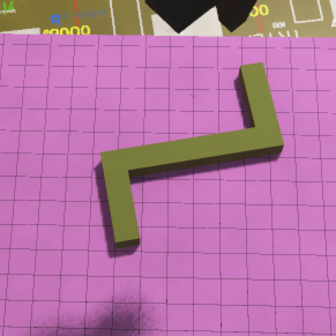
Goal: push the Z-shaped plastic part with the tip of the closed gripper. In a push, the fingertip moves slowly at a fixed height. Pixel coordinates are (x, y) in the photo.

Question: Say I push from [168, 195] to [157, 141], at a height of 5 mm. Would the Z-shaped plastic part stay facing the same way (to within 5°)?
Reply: No
